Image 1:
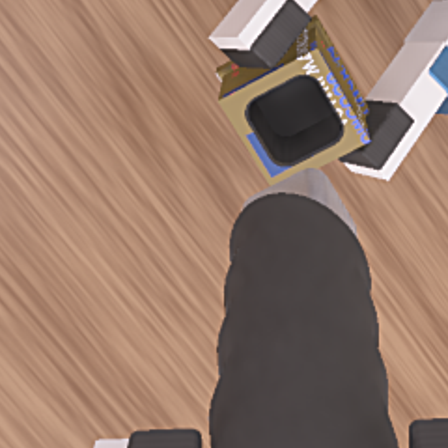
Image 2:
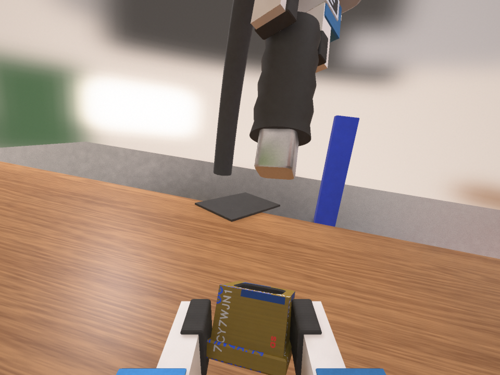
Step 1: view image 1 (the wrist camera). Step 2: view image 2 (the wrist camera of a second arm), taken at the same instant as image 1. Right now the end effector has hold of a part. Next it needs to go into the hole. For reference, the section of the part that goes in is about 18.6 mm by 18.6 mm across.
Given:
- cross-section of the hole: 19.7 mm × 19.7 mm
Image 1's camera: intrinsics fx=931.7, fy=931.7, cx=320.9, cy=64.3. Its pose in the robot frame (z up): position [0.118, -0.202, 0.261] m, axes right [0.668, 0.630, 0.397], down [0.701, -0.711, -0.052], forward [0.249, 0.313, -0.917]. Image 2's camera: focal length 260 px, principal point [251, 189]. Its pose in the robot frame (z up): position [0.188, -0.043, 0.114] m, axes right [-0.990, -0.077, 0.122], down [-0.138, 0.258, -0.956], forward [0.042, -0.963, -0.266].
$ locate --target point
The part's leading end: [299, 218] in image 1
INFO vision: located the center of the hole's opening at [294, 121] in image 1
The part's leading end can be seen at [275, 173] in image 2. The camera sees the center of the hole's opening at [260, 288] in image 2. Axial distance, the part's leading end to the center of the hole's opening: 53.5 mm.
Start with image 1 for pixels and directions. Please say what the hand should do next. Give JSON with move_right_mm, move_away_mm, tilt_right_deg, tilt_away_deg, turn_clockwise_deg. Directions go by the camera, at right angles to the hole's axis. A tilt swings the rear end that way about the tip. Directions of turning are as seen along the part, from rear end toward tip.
{"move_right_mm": -0.3, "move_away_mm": 0.1, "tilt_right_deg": 0, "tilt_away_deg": 0, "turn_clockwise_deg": 0}

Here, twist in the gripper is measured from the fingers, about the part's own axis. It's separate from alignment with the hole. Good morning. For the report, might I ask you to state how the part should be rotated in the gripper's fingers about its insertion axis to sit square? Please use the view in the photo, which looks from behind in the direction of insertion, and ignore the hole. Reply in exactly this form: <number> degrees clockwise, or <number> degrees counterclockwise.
27 degrees clockwise

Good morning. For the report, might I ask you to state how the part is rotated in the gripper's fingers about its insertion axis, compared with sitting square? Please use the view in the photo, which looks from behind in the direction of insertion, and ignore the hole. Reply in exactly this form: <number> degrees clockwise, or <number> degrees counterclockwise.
27 degrees counterclockwise

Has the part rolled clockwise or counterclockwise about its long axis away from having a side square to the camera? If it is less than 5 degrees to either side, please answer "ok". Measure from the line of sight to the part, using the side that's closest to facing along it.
counterclockwise
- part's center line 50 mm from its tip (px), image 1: [303, 375]
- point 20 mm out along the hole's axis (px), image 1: [295, 152]
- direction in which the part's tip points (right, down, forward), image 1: [-0.04, -0.30, 0.95]
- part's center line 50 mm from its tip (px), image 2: [286, 85]
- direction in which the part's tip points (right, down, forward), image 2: [-0.14, 0.96, -0.24]
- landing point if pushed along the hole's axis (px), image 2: [260, 288]
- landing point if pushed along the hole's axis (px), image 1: [296, 121]

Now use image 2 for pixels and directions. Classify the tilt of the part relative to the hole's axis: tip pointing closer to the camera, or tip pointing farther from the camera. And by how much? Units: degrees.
0 degrees
